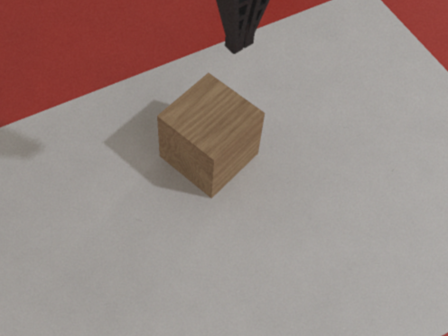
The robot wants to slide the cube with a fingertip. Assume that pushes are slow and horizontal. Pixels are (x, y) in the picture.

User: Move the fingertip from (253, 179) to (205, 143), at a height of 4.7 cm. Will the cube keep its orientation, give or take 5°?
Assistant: No.
